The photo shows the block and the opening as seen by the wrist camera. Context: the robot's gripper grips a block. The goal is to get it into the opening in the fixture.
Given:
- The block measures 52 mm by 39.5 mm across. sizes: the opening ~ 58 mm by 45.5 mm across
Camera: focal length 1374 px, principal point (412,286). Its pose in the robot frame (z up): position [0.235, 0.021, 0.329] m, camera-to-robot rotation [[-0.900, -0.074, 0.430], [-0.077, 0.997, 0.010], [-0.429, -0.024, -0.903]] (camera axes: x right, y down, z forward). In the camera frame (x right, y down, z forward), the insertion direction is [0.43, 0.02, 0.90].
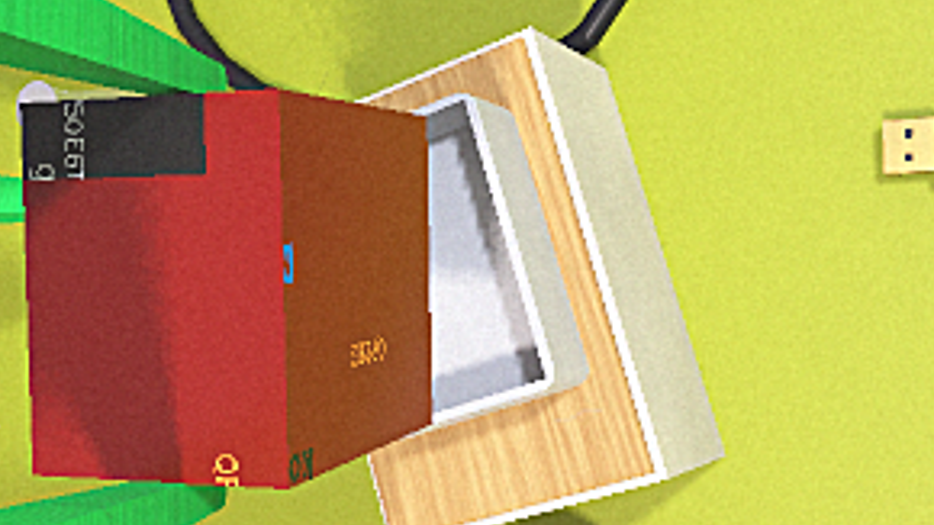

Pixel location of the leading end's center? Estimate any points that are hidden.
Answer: (322,271)
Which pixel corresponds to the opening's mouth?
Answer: (404,272)
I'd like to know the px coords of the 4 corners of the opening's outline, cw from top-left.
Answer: (276,176), (464,99), (546,378), (347,440)
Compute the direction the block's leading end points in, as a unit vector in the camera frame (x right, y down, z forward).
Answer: [0.34, -0.06, 0.94]
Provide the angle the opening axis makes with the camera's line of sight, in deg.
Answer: 26 degrees
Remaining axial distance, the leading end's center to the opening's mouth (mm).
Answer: 42.5 mm
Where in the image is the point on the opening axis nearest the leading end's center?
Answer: (299,264)
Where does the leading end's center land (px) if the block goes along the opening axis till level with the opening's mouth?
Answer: (425,278)
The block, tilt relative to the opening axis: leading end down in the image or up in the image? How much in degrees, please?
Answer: Up, 4 degrees
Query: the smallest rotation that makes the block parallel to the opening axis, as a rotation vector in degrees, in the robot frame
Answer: [4, 6, 0]
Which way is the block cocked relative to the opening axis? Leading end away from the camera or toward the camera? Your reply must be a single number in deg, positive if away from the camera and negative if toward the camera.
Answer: 6
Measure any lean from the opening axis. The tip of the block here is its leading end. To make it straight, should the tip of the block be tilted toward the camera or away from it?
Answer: The tip should be tilted 6° toward the camera.
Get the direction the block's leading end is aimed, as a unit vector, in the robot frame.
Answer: [0.10, -0.07, -0.99]
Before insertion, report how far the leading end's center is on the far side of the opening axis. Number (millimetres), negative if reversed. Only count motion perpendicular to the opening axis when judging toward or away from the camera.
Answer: -4.7
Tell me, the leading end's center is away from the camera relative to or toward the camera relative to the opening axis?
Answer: Toward
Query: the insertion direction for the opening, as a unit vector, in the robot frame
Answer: [0.00, 0.00, -1.00]
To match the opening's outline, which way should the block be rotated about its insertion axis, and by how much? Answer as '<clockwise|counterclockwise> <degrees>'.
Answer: counterclockwise 18
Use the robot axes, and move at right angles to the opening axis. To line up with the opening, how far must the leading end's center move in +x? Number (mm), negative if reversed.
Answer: 4.7
